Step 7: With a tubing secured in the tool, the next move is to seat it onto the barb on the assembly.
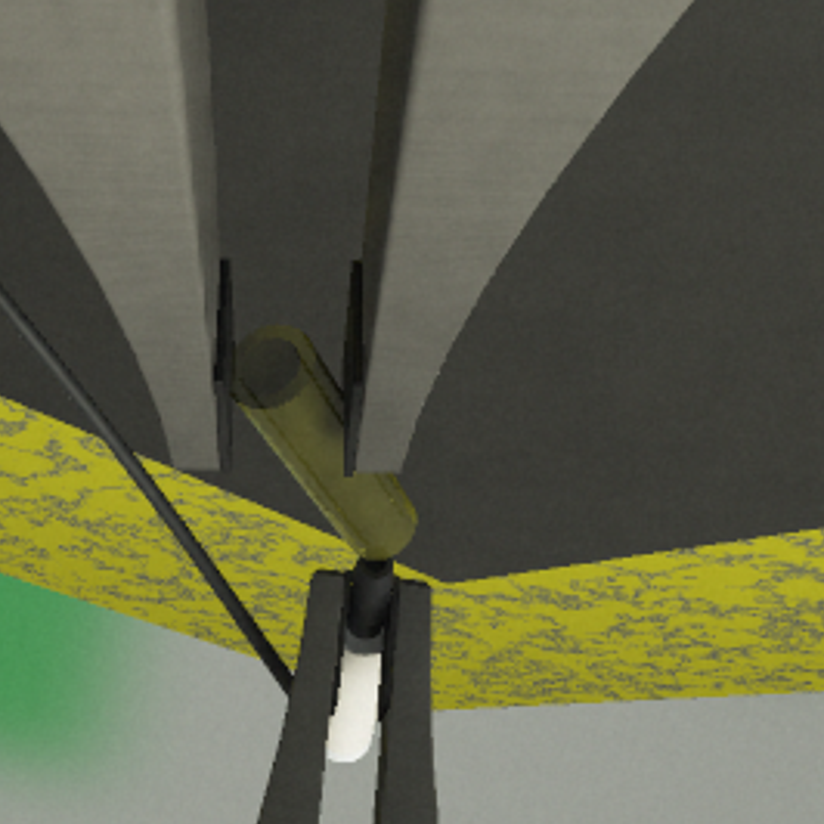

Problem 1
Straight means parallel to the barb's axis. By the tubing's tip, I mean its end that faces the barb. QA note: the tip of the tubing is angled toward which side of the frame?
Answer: Right
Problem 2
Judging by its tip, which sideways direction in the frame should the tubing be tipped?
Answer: Left
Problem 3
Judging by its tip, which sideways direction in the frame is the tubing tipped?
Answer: Right
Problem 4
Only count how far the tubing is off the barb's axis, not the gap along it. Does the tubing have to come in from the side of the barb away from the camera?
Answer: No
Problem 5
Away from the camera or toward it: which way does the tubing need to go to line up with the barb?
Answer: away
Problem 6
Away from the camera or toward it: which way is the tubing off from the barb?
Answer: toward
